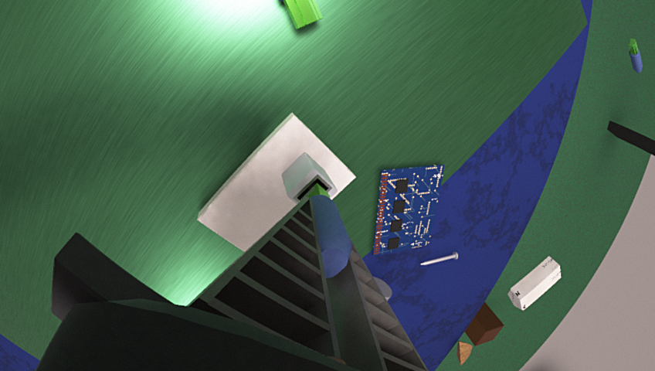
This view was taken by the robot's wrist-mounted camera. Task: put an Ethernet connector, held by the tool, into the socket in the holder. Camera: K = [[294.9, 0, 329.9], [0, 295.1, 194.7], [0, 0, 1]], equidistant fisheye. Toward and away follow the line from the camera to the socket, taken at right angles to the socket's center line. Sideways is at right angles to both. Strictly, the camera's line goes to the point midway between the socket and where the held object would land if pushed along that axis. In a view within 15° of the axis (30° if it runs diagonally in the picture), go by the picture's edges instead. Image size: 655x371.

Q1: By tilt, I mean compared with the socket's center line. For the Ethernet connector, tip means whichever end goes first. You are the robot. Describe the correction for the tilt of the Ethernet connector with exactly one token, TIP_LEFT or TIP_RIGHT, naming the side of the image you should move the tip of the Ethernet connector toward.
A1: TIP_LEFT

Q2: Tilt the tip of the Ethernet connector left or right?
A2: Left

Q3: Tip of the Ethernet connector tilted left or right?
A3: Right

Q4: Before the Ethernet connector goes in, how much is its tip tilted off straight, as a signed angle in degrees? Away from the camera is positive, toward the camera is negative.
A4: +7°

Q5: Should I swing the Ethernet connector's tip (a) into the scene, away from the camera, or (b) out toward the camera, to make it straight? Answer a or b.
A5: b

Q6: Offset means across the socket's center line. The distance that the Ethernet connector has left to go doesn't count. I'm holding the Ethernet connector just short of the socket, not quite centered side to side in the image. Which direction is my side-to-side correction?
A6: Rightward.

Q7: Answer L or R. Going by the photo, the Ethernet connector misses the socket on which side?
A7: L

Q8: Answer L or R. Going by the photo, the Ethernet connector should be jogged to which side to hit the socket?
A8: R
